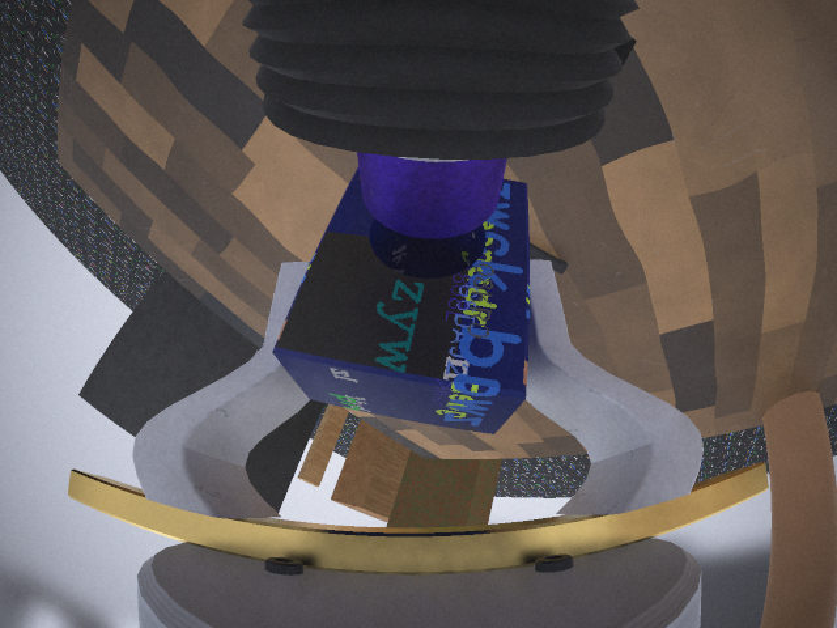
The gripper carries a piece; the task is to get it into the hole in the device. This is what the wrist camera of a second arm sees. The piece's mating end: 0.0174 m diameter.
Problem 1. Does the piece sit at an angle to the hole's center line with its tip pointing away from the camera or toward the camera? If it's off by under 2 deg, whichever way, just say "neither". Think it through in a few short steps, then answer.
Tip at x=430, y=193
20 mm back along its center line: x=436, y=41
If it were straight, that would be at x=436, y=41
The difference has a component of 0.0 px toward the camera
At about 2.37 px/mm, that's 0.0 / 2.37 = 0.0 mm
Its rear end leans asin(0.0 / 20) = 0° that way
Final answer: neither
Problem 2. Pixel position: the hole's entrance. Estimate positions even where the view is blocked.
x=427, y=232
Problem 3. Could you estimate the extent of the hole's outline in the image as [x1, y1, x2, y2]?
[369, 195, 485, 278]
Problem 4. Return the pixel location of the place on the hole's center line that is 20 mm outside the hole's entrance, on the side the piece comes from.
x=432, y=115
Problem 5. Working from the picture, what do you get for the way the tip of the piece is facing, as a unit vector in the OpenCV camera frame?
[-0.01, 0.53, 0.85]
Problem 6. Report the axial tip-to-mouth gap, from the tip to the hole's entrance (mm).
10.2
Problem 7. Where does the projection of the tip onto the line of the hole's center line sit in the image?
x=429, y=180
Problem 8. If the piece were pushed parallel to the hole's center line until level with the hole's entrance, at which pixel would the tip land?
x=428, y=246
